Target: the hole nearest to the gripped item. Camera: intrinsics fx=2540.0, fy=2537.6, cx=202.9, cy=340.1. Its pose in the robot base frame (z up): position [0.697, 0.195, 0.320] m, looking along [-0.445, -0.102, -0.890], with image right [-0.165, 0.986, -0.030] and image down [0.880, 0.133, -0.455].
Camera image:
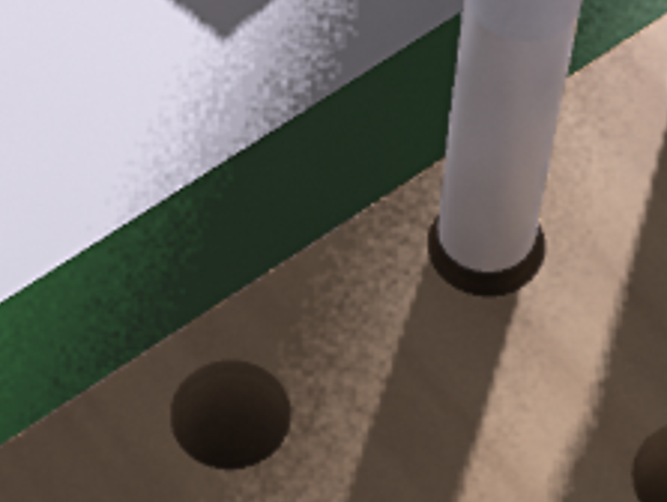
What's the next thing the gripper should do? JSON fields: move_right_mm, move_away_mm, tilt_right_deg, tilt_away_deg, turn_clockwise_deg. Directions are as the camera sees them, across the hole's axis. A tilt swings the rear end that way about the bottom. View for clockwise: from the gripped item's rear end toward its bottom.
{"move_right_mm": 0.2, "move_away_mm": -0.7, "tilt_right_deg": 0, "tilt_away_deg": 0, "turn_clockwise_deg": 0}
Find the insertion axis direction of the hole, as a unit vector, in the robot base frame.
[0.00, 0.00, -1.00]
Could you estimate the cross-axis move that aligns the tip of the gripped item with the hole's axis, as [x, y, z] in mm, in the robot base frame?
[0.8, 0.2, 0.0]
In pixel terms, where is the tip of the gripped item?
(486, 232)
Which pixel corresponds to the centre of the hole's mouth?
(486, 244)
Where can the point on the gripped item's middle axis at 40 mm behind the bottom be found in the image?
(519, 20)
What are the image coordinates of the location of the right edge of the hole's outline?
(545, 252)
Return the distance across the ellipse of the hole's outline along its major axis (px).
118 px
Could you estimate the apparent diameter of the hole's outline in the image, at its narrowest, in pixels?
102 px
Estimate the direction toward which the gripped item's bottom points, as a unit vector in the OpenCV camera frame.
[0.02, 0.45, 0.89]
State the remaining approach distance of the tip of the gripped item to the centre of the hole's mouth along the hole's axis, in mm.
1 mm
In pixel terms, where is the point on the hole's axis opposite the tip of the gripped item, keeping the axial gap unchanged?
(487, 239)
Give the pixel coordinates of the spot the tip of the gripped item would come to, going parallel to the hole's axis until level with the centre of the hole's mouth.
(485, 238)
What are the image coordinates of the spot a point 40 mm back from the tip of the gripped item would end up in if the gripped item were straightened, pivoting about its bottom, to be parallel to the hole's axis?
(515, 19)
